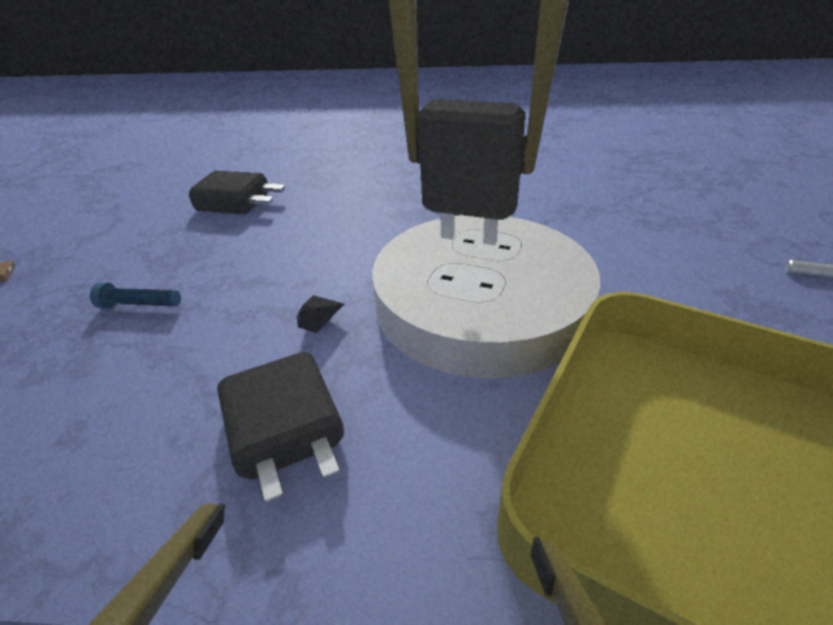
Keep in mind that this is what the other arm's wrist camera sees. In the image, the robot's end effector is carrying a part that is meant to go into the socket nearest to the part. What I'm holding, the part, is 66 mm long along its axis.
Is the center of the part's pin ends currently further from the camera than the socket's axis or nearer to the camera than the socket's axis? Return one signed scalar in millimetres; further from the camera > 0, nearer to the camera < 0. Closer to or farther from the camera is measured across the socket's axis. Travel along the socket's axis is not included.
1.3

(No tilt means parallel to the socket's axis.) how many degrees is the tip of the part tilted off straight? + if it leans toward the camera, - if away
-2°

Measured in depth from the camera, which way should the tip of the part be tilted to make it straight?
Toward the camera

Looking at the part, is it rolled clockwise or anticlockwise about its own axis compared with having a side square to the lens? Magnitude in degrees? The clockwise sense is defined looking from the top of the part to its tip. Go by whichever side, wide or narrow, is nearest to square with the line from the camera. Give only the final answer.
clockwise, 14°
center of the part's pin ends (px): [468, 240]
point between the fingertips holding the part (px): [469, 166]
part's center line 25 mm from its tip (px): [469, 195]
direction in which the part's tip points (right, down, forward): [0.05, 0.76, 0.64]
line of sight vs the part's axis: 58°
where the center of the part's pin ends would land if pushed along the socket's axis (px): [467, 280]
